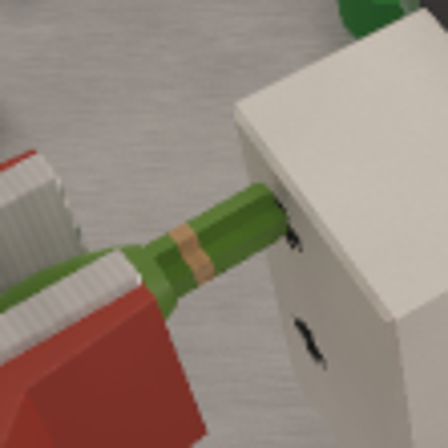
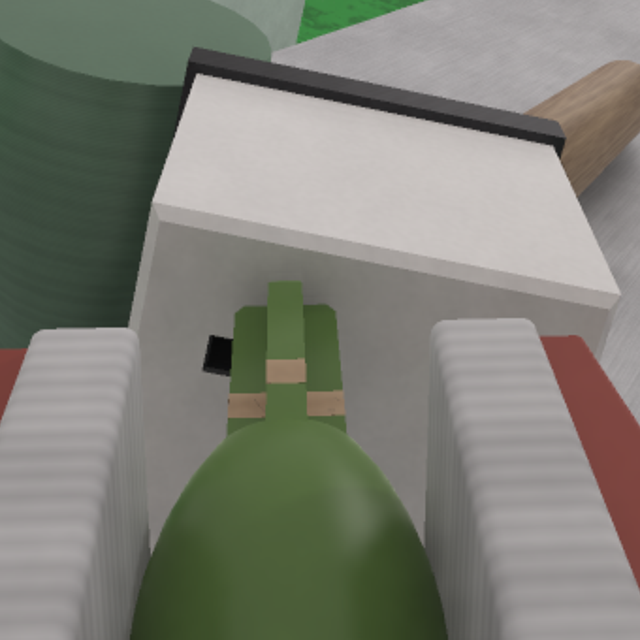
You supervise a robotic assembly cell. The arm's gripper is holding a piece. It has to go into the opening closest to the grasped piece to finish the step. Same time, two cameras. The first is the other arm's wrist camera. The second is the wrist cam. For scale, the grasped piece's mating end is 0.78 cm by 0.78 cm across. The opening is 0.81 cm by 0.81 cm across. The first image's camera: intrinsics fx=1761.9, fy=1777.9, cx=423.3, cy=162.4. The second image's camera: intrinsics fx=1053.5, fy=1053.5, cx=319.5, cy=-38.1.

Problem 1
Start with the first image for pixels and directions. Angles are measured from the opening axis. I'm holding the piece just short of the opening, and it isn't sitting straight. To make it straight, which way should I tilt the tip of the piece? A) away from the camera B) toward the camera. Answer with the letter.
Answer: B

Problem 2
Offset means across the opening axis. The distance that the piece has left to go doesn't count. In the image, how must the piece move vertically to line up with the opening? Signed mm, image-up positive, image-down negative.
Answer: -2.2 mm

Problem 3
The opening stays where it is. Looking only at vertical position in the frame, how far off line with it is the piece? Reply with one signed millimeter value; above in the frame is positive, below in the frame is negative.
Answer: +2.2 mm

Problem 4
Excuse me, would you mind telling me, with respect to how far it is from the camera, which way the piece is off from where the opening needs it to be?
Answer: Too near the camera

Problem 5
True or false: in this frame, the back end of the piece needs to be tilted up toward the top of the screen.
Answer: True

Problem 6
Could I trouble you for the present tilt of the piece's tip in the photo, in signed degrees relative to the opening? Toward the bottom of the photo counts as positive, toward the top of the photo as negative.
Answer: -2°

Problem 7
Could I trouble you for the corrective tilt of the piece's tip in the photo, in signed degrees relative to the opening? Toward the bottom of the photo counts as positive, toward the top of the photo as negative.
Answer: +2°
